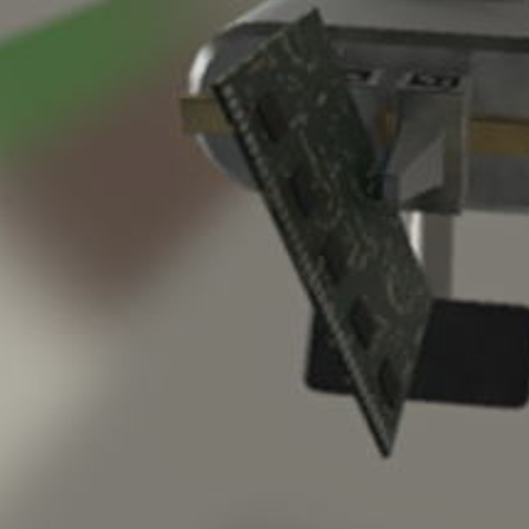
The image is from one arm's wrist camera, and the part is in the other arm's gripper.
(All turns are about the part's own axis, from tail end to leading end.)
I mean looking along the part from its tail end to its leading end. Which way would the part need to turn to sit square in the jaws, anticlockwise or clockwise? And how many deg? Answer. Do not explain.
22° anticlockwise
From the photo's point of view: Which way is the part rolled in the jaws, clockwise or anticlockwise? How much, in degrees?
22° anticlockwise
